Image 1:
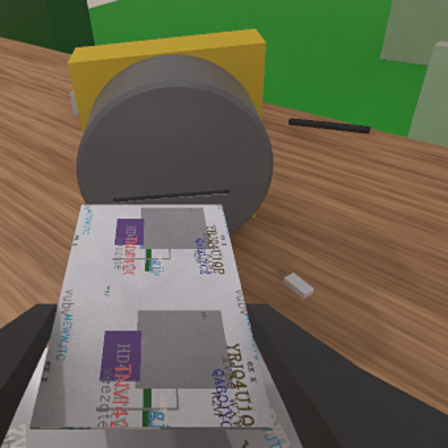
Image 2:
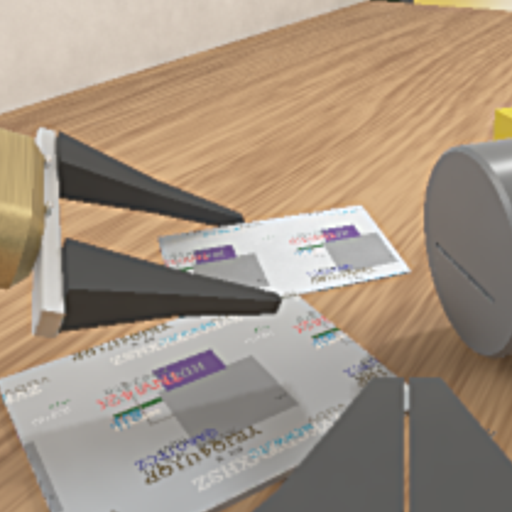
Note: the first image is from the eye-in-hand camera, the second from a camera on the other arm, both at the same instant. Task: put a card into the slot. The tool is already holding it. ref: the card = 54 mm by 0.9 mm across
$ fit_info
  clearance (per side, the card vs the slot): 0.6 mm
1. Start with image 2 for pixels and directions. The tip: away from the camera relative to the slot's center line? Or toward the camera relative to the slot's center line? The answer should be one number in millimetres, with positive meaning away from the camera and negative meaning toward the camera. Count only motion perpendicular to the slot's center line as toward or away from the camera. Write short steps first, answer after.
Image 2: tip at (384,236), slot at (462,270)
Image 1: tip at (151,205), slot at (171,196)
Let g be the gap along the axis, d the offset away from image 2's camera, and s the offset downward in image 2
s ≈ -20.0 mm
In image 2 it looks 28.4 mm out along the axis: 0.91 g + 0.41 d + 0.01 s = 28.4
In image 1 it looks -7.6 mm across the axis (right is positive): -0.85 d + 0.53 s = -7.6
Solving: g = 33.0 mm, d = -3.5 mm
Answer: -3.5

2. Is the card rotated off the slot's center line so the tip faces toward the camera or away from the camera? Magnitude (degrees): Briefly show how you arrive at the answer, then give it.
If it were straight, the card would be seen about 71° from end-on
It's seen about 70° from end-on
Its back end leans 71 - 70 = 1° toward the camera, so its tip points away from the camera
Answer: 1° away

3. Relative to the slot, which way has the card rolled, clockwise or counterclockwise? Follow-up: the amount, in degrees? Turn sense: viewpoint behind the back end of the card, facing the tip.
6° clockwise

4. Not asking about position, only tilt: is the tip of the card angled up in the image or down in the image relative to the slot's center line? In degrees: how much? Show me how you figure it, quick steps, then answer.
Tip at (384,236)
50 mm back along its center line: (264,257)
If it were straight, that would be at (263,258)
The difference has a component of 0.3 px up in the image
At about 2.59 px/mm, that's 0.3 / 2.59 = 0.1 mm
Its back end leans asin(0.1 / 50) = 0° that way
Answer: 0°

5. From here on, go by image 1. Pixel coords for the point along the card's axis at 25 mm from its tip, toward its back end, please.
(151,248)

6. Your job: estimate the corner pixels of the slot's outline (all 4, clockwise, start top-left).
(113,198), (229,189), (229,193), (114,202)

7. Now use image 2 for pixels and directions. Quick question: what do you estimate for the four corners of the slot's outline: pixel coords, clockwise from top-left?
(435,241), (493,298), (493,303), (435,245)

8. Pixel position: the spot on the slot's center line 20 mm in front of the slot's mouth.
(420,279)

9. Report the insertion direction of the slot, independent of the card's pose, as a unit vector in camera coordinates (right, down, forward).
[0.92, -0.16, 0.35]

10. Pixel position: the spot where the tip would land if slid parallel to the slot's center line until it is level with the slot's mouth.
(457,223)

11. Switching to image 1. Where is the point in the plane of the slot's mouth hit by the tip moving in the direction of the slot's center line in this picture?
(152,162)
